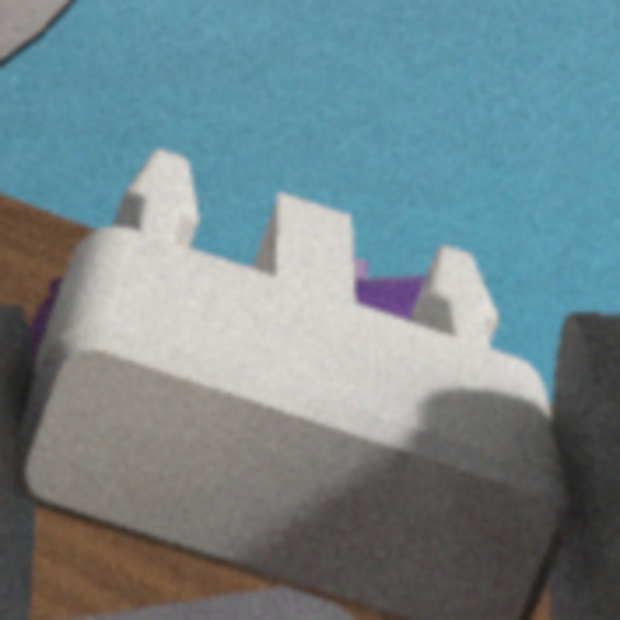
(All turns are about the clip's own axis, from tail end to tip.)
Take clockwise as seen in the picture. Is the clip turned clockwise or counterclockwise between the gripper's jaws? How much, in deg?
19 degrees clockwise
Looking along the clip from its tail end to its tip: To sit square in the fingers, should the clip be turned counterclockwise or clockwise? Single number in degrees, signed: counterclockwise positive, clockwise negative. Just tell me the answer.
19
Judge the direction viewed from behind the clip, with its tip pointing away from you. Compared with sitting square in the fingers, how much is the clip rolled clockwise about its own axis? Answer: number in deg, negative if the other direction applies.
19
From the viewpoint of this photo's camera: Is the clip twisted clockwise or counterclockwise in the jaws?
clockwise
